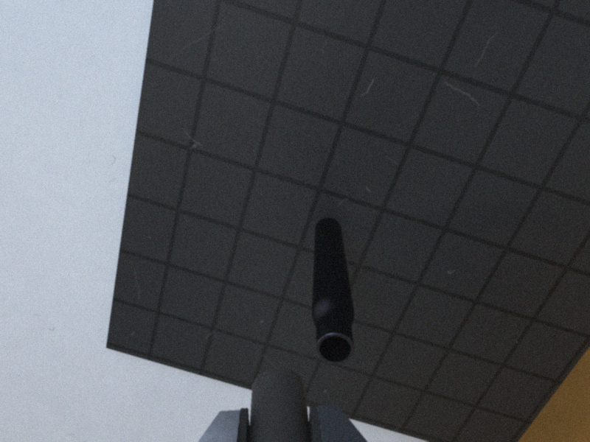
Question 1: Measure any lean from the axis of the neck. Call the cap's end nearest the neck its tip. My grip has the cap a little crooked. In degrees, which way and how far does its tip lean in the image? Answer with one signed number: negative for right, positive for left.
8°
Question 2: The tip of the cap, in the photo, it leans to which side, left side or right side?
left
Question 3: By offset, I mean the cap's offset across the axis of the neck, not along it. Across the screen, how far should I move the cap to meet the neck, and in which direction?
15.5 mm to the right
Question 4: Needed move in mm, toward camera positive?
7.6 mm
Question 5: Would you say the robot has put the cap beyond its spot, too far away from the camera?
Yes
